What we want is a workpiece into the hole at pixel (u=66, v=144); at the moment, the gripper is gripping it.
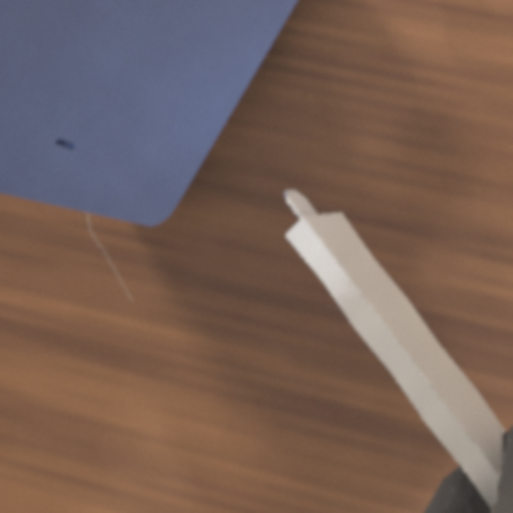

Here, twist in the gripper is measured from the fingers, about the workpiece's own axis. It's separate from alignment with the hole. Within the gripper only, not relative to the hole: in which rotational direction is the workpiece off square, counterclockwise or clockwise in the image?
Counterclockwise
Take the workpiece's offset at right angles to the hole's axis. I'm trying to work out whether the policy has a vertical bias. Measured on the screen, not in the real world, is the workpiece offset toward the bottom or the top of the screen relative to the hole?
Top
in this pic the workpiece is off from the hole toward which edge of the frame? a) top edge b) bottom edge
a
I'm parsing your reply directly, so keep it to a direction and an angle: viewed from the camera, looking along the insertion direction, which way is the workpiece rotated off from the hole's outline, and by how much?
counterclockwise 19°
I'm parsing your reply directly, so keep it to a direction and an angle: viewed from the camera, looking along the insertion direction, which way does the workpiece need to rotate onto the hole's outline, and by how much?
clockwise 19°
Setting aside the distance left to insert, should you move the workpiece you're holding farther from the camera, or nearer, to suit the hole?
Nearer
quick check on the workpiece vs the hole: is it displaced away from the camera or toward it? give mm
away from the camera, 4 mm
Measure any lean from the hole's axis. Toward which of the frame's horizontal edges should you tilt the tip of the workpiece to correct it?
Toward the bottom edge
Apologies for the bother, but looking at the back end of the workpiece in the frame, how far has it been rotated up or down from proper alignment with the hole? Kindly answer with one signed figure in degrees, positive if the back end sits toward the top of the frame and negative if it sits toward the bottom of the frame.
-21°
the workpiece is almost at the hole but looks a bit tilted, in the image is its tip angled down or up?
its tip is angled up.
